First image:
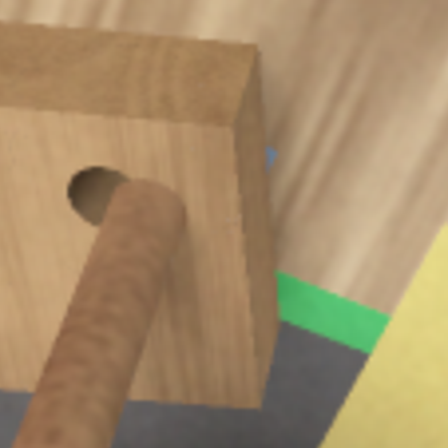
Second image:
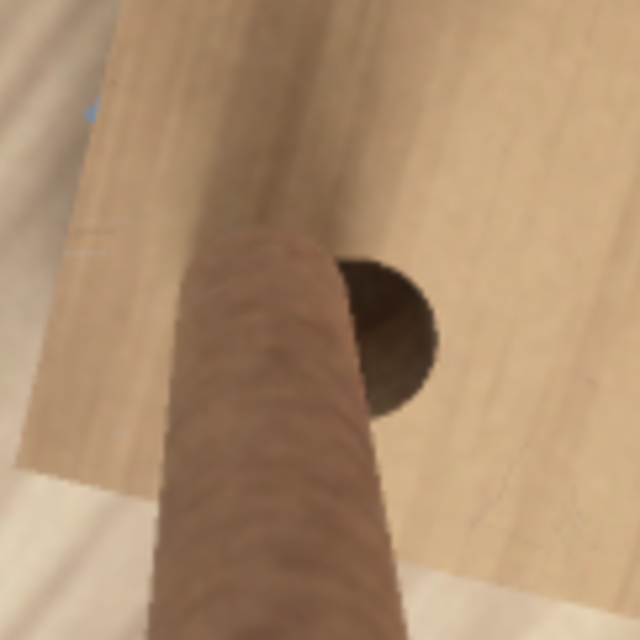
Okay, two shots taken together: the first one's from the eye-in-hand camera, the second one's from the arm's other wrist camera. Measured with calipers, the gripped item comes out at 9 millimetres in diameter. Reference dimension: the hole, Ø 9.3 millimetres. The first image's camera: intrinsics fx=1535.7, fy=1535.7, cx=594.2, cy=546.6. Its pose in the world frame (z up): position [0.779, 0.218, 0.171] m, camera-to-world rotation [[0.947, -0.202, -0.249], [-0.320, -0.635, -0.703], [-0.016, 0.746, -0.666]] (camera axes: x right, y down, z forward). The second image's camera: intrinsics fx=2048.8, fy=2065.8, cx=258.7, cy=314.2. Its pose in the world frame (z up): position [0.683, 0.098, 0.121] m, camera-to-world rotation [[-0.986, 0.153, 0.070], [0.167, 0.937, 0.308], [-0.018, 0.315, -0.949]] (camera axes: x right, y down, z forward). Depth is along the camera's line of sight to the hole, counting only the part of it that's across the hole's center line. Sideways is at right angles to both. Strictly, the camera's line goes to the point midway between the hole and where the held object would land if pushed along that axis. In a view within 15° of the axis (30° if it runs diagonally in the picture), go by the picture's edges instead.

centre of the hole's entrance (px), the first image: (106, 199)
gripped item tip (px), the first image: (149, 209)
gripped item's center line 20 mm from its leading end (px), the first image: (108, 320)
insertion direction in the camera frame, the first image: [0.02, -0.75, 0.67]
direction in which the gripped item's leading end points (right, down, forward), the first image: [0.04, -0.76, 0.65]
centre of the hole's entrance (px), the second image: (351, 341)
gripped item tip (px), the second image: (262, 307)
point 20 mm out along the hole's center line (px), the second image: (362, 491)
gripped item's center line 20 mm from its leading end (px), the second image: (268, 442)
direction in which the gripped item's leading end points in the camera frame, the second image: [-0.01, -0.29, 0.96]
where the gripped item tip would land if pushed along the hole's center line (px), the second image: (262, 305)
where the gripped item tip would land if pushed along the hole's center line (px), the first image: (150, 208)
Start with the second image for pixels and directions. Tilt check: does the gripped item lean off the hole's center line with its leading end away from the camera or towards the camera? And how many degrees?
1 degree away
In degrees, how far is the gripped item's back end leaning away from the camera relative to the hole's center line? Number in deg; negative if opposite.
-1
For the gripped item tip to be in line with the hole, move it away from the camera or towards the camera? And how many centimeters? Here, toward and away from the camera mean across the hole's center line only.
0.21 cm away
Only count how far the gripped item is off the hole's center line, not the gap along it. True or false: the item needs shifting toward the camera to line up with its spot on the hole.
False
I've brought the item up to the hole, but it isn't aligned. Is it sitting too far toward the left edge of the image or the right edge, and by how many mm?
The left edge, 4.7 mm
